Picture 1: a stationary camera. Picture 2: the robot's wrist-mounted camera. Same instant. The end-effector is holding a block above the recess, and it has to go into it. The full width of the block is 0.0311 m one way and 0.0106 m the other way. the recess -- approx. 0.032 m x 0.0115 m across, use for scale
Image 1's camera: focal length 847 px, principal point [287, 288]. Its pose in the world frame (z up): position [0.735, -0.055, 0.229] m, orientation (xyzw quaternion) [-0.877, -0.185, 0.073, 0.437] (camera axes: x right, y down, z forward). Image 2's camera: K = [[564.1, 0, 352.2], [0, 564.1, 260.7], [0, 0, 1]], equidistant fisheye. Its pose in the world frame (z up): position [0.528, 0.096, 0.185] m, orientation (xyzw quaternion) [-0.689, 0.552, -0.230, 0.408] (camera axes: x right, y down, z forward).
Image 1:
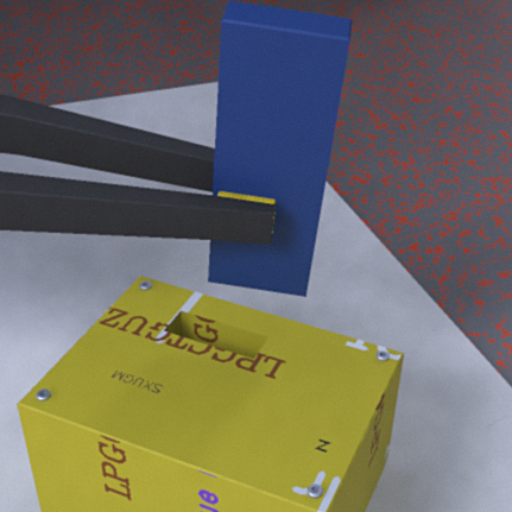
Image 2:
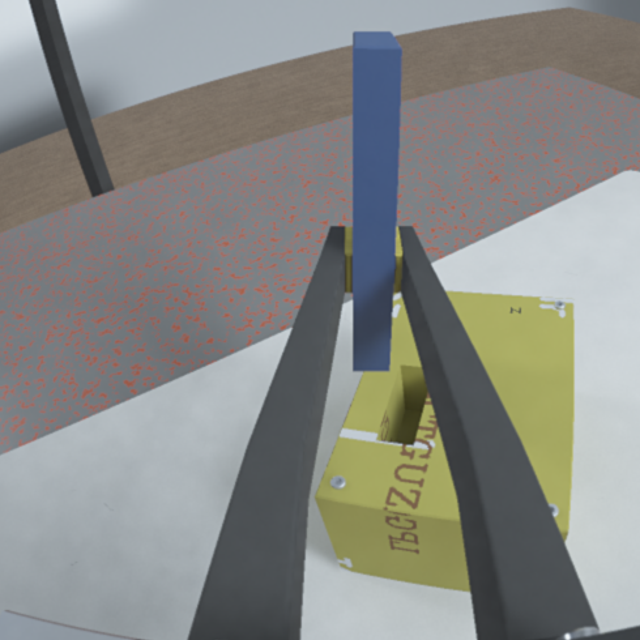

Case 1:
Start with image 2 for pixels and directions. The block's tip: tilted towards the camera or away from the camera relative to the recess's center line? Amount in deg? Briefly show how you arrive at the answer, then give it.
If it were straight, the block would be seen about 48° from end-on
It's seen about 52° from end-on
Its upper end leans 52 - 48 = 4° away from the camera, so its tip points towards the camera
Answer: towards, 4°
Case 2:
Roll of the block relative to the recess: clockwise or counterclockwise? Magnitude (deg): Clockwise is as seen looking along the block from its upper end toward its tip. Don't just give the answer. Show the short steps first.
Across its tip, its midline runs from [354, 340] to [385, 339]
Matched to the recess, that would run from [355, 337] to [384, 342]
So it's rolled about 17° counterclockwise
Answer: counterclockwise, 17°
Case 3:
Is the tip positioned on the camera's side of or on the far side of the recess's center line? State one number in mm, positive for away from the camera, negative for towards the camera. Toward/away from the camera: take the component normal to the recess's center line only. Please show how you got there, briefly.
Image 2: tip at [369, 340], recess at [406, 402]
Image 1: tip at [259, 278], recess at [216, 334]
Let g be the gap along the axis, d the offset away from image 2's camera, and s the offset to the right in image 2
s ≈ -8.7 mm
In image 2 it looks 20.4 mm out along the axis: 0.66 g + 0.75 d + 0.03 s = 20.4
In image 1 it looks 14.0 mm across the axis (right is positive): 0.99 d - 0.14 s = 14.0
Solving: g = 16.6 mm, d = 12.9 mm
Answer: 12.9
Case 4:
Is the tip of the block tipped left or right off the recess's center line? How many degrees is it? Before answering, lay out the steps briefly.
Tip at [369, 340]
50 mm back along its center line: [372, 188]
If it were straight, that would be at [347, 196]
The difference has a component of 26.3 px right
At about 3.85 px/mm, that's 26.3 / 3.85 = 6.8 mm
Its upper end leans asin(6.8 / 50) = 8° that way, so its tip points left
Answer: left, 8°
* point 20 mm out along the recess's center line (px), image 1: [215, 284]
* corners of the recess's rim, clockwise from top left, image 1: [180, 310], [268, 337], [253, 359], [163, 330]
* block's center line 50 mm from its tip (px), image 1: [273, 151]
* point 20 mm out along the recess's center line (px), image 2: [401, 357]
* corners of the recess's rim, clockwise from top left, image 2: [400, 364], [434, 368], [413, 445], [375, 440]
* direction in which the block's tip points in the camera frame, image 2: [0.00, 0.87, 0.49]
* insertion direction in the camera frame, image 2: [0.13, 0.82, 0.56]
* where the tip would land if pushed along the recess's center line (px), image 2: [375, 377]
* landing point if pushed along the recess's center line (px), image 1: [258, 319]
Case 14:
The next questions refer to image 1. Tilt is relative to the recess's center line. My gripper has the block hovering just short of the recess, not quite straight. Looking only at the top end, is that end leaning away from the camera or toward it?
Toward the camera.
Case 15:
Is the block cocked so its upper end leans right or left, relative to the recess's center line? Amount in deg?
right, 4°
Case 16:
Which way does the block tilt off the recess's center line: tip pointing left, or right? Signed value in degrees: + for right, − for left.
-4
